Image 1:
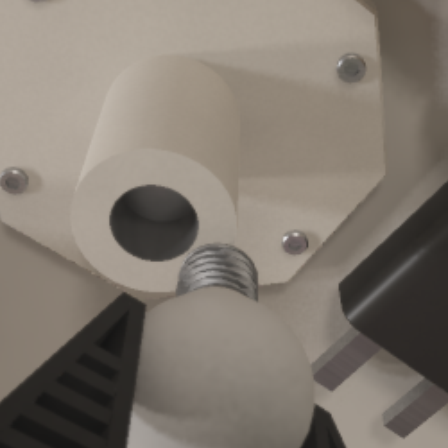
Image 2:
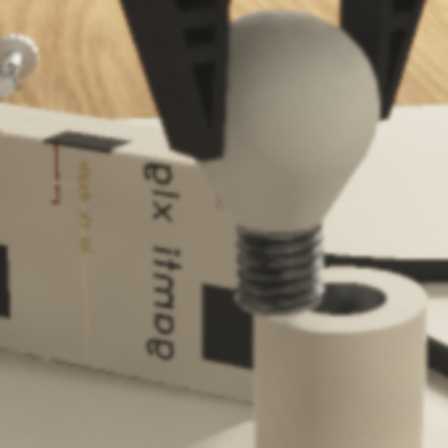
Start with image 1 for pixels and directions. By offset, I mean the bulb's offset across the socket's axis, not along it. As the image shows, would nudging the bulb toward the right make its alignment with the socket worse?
Yes
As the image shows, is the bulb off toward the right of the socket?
Yes
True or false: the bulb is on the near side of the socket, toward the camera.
False
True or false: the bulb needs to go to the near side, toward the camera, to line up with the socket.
True
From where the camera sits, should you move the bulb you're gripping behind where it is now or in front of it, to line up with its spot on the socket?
In front
